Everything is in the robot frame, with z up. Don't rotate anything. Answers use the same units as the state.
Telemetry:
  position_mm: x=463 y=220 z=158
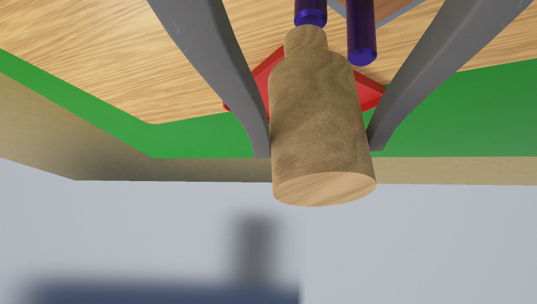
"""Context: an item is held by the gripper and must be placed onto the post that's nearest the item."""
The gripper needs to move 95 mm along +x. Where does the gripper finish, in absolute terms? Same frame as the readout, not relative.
x=558 y=220 z=158
